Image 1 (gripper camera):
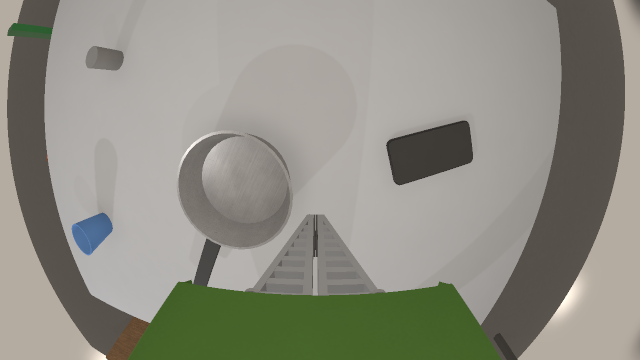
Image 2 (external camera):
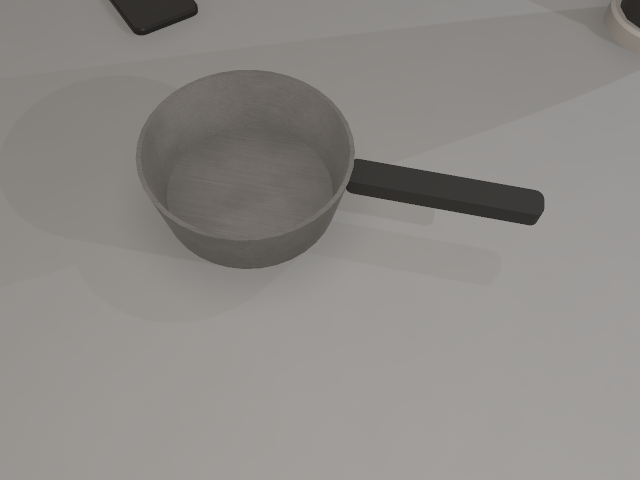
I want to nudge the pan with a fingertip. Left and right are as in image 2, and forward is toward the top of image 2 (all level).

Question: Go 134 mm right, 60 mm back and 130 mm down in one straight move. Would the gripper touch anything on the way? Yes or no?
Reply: No
